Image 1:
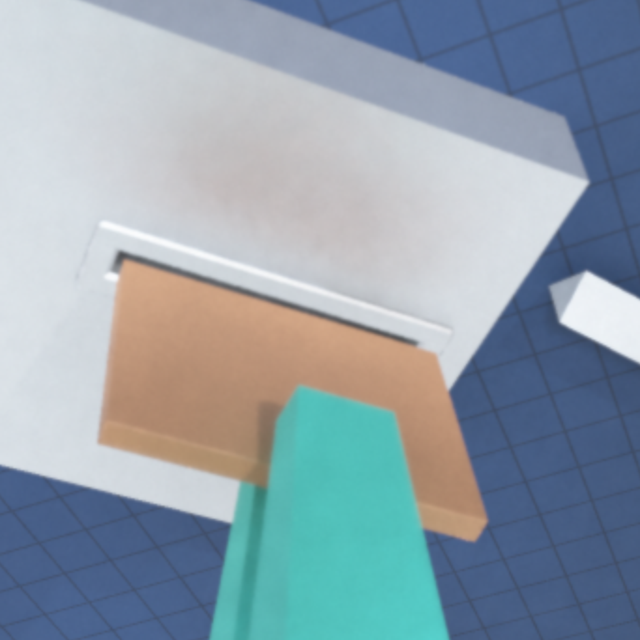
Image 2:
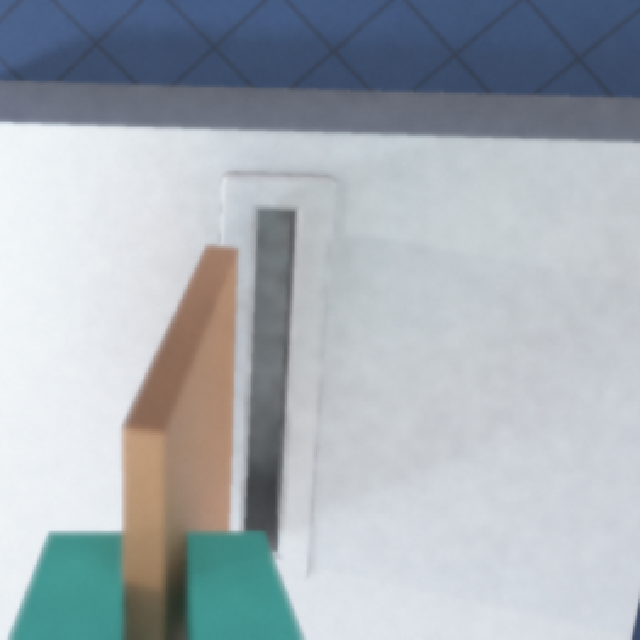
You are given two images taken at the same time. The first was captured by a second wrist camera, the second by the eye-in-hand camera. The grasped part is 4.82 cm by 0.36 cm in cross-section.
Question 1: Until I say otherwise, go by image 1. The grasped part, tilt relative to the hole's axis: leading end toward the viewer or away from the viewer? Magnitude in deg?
away, 7.9 degrees

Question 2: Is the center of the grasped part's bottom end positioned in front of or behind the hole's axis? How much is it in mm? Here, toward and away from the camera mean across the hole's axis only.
in front, 5.8 mm

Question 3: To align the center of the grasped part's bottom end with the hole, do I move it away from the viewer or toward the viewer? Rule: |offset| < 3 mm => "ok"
away

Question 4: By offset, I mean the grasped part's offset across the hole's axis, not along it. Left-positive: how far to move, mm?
1.9 mm

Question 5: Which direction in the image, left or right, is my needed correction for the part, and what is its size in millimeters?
Left, 1.9 mm

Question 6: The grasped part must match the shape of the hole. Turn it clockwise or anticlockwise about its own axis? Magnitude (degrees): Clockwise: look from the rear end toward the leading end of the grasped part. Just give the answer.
clockwise, 0.3 degrees

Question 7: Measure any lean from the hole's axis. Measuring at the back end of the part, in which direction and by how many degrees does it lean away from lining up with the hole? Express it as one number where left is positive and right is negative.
-3.1°

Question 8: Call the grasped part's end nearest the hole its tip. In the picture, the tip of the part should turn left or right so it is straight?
right
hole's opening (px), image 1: [268, 310]
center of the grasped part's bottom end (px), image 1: [281, 317]
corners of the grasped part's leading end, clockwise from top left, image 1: [124, 258], [436, 352], [426, 370], [116, 279]
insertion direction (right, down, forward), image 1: [-0.02, -0.60, 0.80]
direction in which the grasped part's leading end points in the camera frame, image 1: [-0.08, -0.49, 0.87]
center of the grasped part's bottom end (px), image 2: [218, 432]
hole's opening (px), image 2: [268, 394]
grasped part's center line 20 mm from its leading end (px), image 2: [183, 542]
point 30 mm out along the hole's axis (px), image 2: [273, 558]
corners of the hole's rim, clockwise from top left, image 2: [257, 210], [297, 211], [278, 555], [243, 553]
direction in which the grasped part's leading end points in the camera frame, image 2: [0.23, -0.35, 0.91]
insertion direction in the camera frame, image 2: [0.08, -0.35, 0.93]
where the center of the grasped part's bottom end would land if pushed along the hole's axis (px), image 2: [220, 394]
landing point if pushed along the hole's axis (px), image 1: [281, 281]

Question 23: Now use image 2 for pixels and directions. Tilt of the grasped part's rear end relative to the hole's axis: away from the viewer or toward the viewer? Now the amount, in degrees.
toward, 0.2 degrees

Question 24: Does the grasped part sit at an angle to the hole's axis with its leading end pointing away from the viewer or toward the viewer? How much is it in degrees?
away, 0.2 degrees
